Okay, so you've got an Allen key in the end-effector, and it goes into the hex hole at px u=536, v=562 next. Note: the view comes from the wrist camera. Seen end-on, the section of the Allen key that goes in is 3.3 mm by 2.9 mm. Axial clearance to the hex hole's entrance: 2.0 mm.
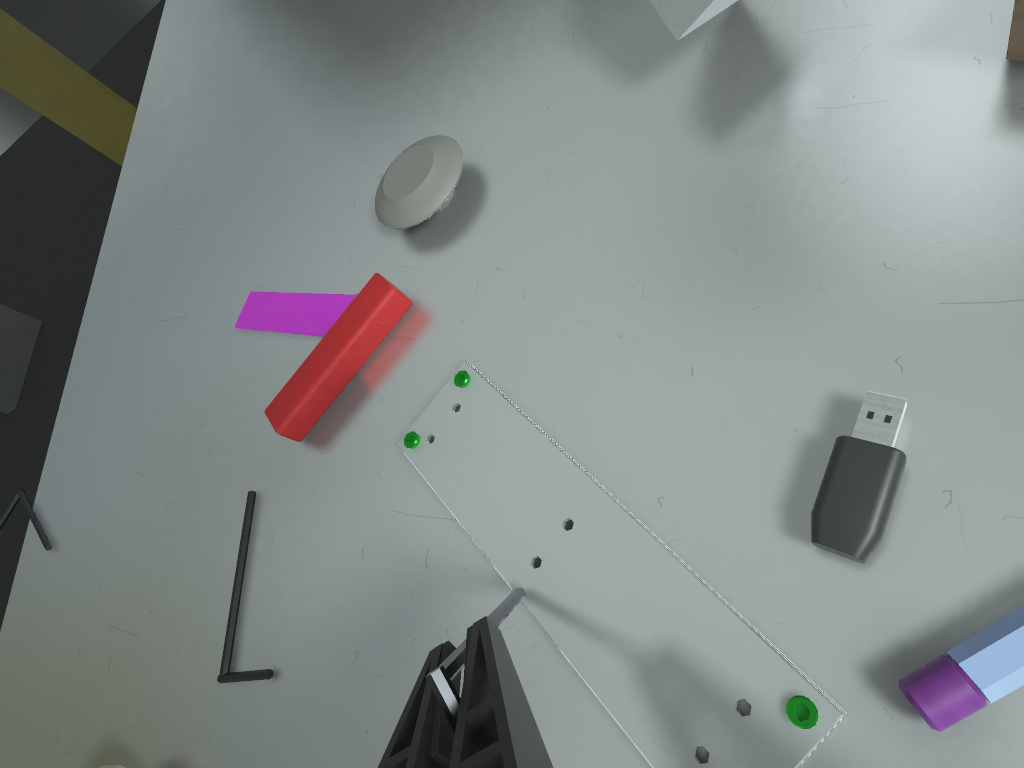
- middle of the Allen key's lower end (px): [520, 592]
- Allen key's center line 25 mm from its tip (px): [500, 614]
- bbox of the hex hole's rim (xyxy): [530, 555, 541, 568]
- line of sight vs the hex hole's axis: 30°
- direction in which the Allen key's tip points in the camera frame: [0.20, 0.13, 0.97]
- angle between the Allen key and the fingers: 31°
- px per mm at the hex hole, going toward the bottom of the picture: 3.7
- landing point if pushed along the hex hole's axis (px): [523, 593]
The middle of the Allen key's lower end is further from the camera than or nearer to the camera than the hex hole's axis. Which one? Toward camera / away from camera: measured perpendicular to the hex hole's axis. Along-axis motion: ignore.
further
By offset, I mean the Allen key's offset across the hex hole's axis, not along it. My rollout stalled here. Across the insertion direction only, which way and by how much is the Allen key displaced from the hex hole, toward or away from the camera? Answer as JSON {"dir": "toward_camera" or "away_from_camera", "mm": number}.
{"dir": "away_from_camera", "mm": 1.7}
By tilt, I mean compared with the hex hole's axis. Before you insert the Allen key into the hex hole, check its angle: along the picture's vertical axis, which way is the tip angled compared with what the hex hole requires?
Up
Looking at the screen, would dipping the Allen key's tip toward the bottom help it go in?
Yes
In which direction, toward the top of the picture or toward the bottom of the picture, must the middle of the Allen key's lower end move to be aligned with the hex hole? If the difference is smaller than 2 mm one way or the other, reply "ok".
up
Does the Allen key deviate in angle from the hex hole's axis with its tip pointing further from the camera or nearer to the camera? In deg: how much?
further, 22°
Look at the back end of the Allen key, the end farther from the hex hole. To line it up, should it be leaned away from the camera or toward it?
Away
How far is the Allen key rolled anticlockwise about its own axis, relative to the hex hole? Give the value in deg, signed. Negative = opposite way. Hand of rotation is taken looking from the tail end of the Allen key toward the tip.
-17
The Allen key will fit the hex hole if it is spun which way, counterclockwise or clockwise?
counterclockwise
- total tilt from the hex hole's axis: 25°
